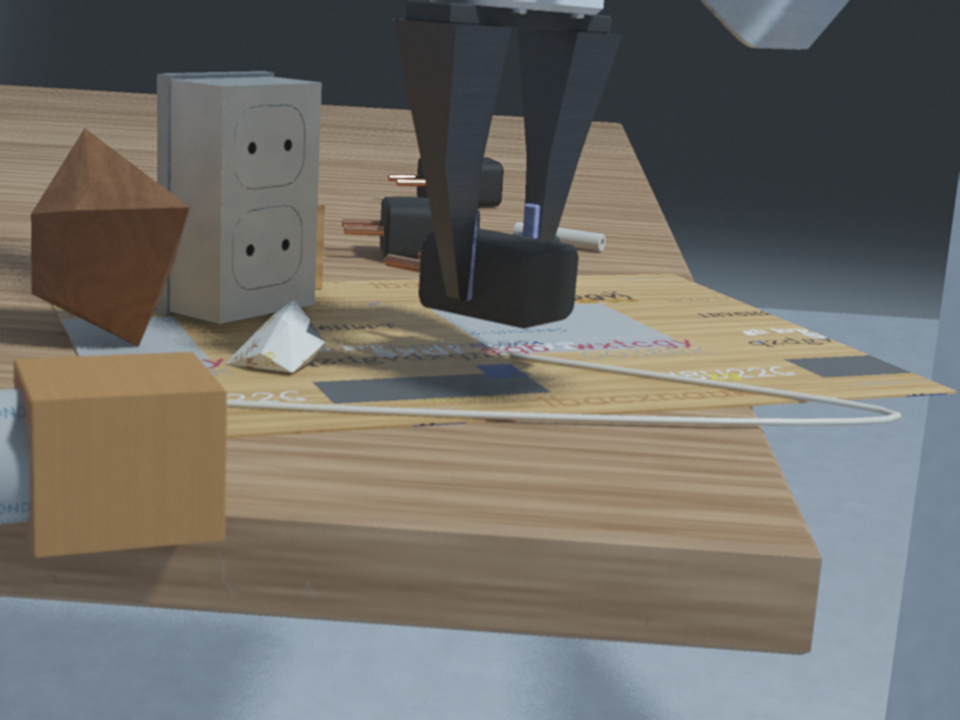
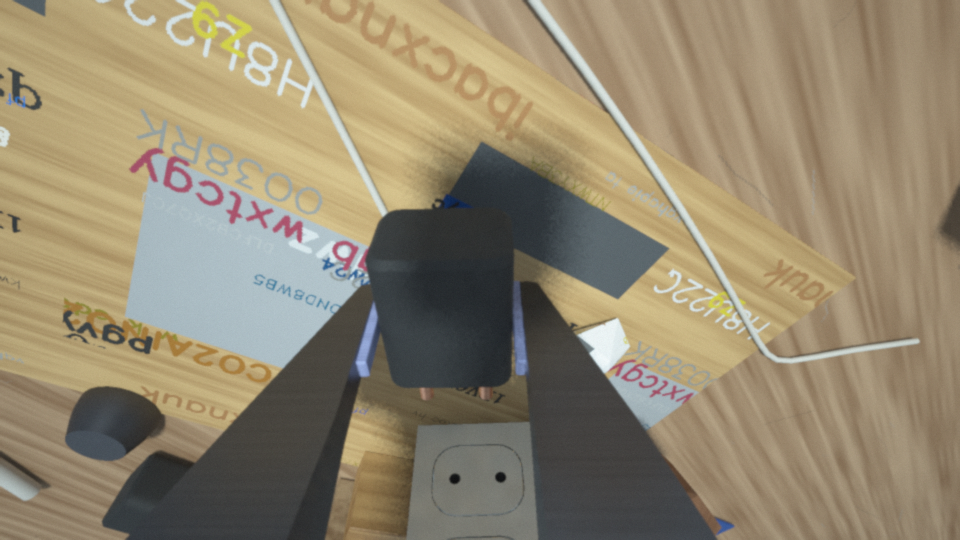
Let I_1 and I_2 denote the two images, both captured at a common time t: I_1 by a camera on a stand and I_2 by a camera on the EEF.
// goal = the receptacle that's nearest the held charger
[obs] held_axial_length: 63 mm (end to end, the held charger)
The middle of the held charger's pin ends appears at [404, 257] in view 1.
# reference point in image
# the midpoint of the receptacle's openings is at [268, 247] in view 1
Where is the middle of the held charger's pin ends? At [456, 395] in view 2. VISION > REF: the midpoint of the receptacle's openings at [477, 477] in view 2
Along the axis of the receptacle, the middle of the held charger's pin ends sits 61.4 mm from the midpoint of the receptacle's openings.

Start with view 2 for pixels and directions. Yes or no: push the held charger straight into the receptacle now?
No. Move the held charger 5 mm right and 5 mm away from the camera. Then slide it straight in.
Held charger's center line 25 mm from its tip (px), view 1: [460, 269]
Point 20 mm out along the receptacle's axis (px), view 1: [307, 255]
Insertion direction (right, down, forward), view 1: [-0.81, -0.19, 0.56]
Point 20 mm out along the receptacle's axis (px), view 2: [476, 451]
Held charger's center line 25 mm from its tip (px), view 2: [451, 341]
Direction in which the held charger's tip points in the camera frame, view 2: [0.03, 0.79, 0.61]
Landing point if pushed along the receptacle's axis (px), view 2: [465, 490]
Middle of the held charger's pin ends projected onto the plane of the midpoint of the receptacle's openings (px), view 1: [277, 233]
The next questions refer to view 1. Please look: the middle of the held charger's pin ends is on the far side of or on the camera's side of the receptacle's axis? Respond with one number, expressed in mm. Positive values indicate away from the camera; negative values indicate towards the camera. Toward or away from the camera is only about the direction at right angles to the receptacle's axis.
4
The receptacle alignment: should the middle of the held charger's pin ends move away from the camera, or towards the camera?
Towards
